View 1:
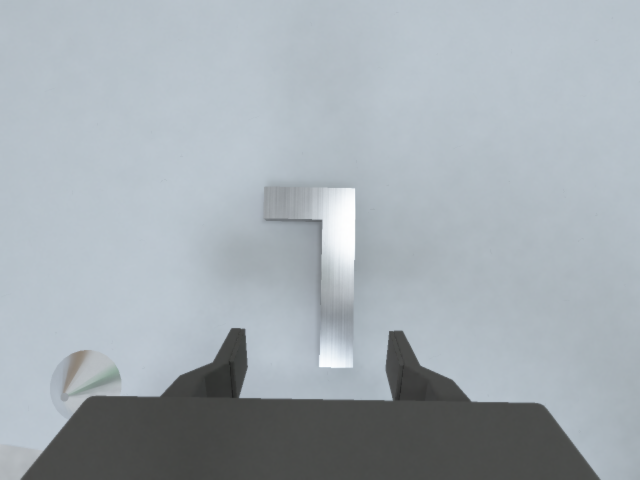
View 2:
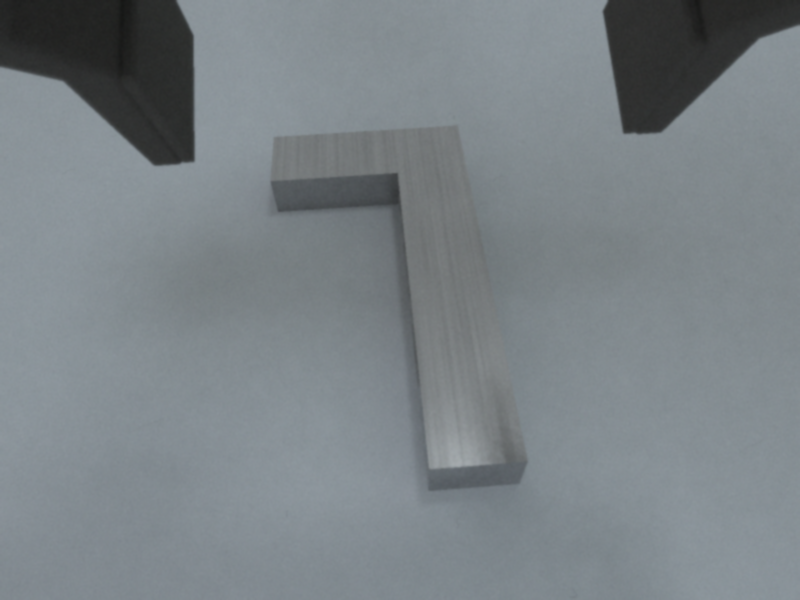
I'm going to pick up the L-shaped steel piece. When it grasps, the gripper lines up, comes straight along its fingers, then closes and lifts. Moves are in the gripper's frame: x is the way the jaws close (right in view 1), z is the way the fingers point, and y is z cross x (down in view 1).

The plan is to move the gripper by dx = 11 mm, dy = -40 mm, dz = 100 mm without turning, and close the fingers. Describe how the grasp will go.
The fingers miss it, and close on air.
